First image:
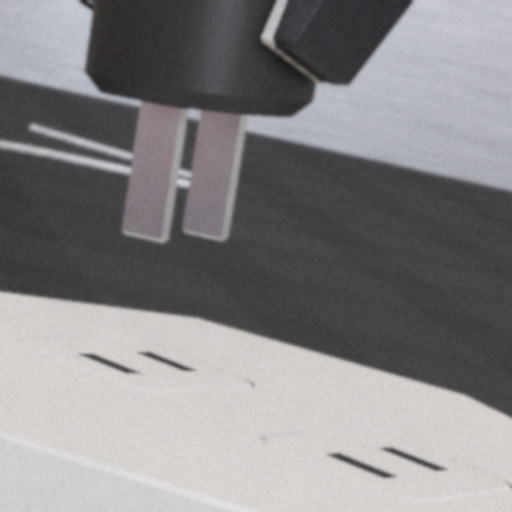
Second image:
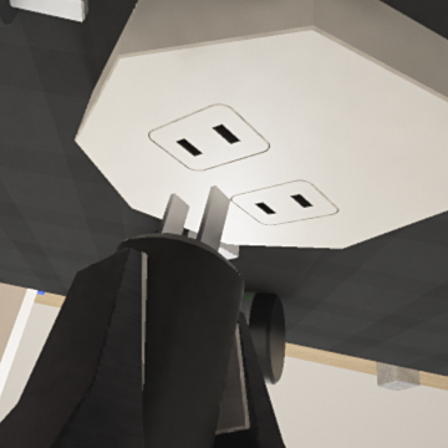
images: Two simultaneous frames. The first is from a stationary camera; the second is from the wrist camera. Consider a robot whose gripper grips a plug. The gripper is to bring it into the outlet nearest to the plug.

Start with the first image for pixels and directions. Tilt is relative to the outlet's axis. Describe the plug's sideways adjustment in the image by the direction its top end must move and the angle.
Right, 6°
